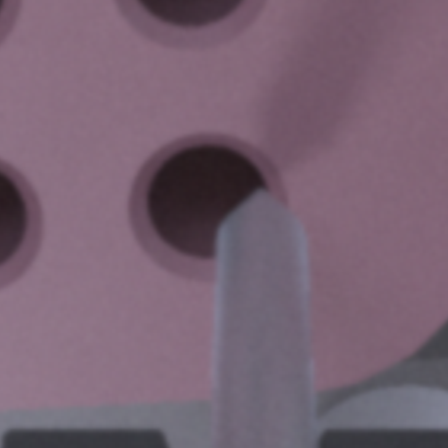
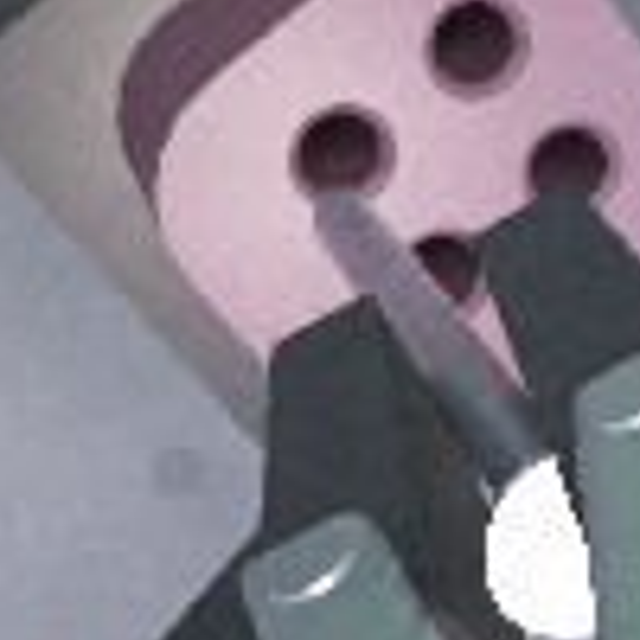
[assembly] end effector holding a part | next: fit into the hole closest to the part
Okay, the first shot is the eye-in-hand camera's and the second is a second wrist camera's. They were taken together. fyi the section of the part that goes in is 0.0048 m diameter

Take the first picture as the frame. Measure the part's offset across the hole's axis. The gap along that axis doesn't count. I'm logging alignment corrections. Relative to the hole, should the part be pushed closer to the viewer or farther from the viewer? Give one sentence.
It should be pushed farther from the viewer.
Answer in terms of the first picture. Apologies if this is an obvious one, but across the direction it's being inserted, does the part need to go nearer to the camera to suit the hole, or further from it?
further
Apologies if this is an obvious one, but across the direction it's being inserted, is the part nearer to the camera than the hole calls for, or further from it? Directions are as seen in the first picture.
nearer
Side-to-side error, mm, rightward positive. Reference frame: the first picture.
2.9 mm
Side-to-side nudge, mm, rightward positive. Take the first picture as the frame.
-2.9 mm
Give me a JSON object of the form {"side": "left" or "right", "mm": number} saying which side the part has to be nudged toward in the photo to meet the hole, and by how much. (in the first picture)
{"side": "left", "mm": 2.9}
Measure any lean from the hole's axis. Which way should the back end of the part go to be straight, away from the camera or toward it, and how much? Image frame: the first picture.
Toward the camera, 2.2 degrees.
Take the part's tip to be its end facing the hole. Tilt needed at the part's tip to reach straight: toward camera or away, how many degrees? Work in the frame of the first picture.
Away, 2.2°
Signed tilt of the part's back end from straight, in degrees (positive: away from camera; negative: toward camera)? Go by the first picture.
+2.2°
